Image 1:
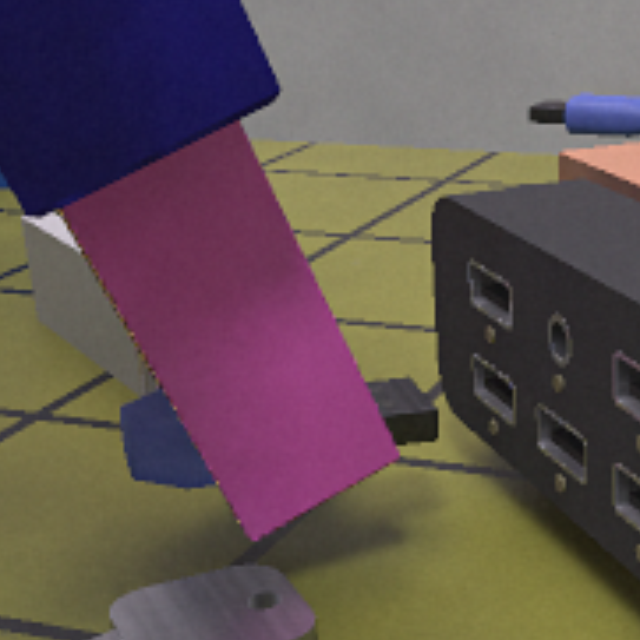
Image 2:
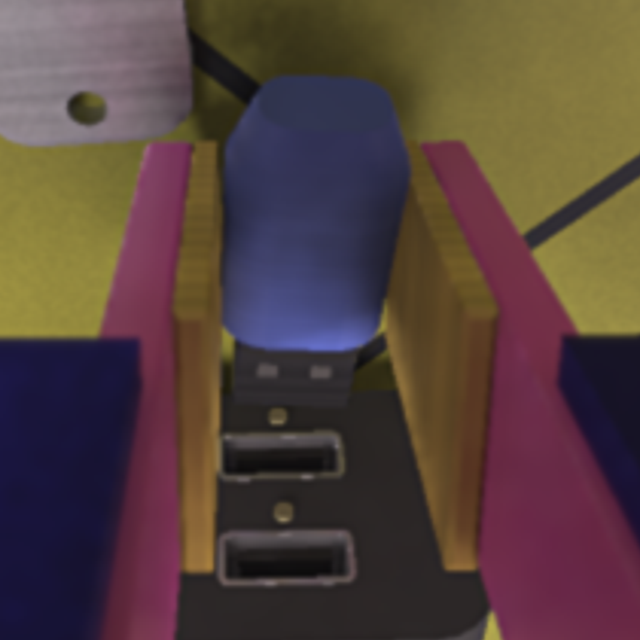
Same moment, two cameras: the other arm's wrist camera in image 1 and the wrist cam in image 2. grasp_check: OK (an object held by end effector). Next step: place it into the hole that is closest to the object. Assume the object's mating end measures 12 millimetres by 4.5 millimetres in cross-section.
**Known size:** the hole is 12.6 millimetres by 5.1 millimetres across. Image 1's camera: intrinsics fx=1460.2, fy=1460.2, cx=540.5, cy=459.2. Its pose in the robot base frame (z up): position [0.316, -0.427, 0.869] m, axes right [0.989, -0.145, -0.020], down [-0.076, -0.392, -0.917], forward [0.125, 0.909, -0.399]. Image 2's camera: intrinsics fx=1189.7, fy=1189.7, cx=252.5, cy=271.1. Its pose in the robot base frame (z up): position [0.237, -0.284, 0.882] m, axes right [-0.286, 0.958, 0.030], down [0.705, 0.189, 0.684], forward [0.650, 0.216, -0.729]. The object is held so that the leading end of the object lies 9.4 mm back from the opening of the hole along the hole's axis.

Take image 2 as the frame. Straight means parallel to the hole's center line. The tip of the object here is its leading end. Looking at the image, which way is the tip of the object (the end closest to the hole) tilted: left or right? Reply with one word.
left
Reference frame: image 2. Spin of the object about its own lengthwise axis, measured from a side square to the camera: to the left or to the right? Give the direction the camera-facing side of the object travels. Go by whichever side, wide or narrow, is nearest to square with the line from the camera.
right
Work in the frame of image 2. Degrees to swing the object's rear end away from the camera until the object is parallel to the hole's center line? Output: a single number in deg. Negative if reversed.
2.3
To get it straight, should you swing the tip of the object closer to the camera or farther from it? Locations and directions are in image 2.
closer
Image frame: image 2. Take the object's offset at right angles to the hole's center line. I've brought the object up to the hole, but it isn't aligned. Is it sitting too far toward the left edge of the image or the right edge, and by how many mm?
The right edge, 0.7 mm
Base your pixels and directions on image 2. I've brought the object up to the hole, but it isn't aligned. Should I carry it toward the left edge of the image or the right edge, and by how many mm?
The left edge, 0.7 mm
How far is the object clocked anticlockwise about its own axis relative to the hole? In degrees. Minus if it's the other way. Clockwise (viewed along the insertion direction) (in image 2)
-1.2
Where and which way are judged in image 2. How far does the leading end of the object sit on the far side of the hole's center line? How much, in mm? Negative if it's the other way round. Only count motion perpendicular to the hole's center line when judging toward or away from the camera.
1.3
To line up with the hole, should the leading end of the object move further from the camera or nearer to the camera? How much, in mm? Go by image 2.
nearer, 1.3 mm
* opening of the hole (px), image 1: (493, 389)
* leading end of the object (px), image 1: (424, 408)
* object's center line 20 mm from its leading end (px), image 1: (269, 425)
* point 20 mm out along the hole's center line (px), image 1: (346, 415)
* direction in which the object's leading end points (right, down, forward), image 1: [0.93, -0.12, 0.35]
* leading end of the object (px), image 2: (289, 389)
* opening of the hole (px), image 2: (280, 455)
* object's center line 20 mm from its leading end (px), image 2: (306, 253)
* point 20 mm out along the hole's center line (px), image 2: (283, 326)
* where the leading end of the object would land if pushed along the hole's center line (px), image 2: (287, 446)
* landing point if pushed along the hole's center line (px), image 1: (491, 395)
